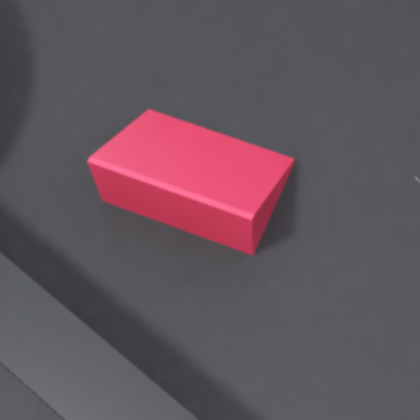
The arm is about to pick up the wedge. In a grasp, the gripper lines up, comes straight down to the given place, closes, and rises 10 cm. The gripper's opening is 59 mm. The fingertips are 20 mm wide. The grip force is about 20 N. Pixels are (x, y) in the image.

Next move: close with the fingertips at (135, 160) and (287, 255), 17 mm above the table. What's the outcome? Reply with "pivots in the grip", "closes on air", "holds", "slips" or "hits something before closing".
hits something before closing
